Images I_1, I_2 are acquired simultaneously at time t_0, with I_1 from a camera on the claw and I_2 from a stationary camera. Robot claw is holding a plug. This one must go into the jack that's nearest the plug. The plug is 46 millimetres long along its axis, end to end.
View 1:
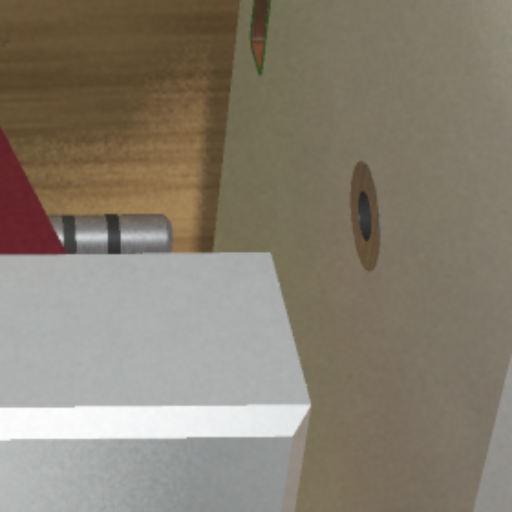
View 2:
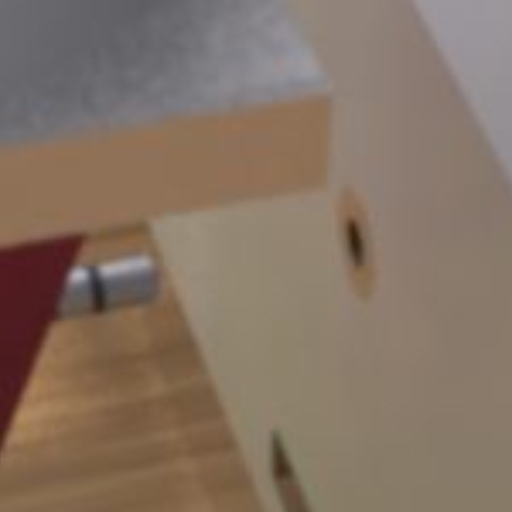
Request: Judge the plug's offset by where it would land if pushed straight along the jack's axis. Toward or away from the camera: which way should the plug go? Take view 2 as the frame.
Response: Away from the camera

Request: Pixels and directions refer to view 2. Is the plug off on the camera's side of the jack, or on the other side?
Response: the camera's side

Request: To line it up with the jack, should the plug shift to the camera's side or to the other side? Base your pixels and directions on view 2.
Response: the other side
